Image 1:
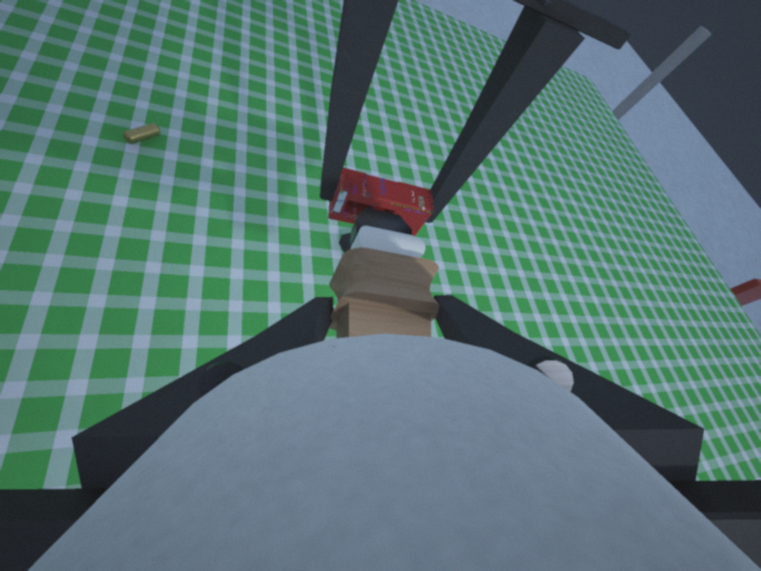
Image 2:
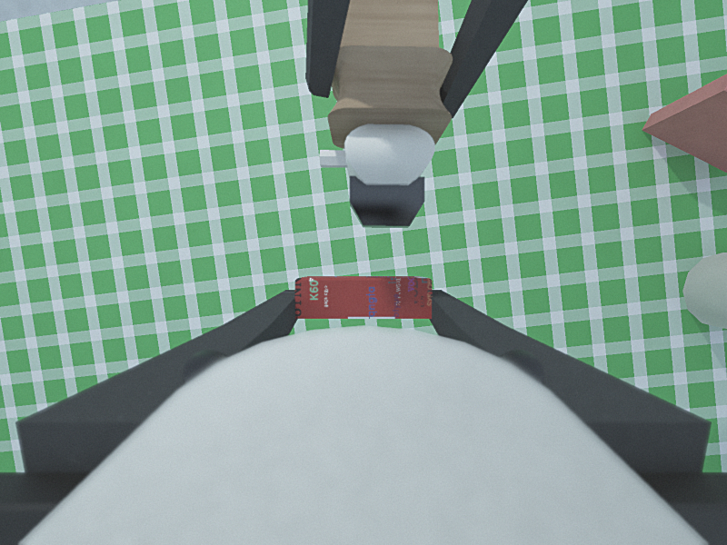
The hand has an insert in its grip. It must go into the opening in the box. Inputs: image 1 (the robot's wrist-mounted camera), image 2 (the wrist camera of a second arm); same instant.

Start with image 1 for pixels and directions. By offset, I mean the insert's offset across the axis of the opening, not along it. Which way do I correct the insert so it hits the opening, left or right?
left
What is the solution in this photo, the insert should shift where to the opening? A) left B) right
A
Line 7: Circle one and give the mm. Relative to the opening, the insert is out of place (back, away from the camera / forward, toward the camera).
Forward, toward the camera, 20.2 mm
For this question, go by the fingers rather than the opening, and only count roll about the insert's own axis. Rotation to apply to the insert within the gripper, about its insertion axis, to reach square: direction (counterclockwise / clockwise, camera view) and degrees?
counterclockwise, 20°
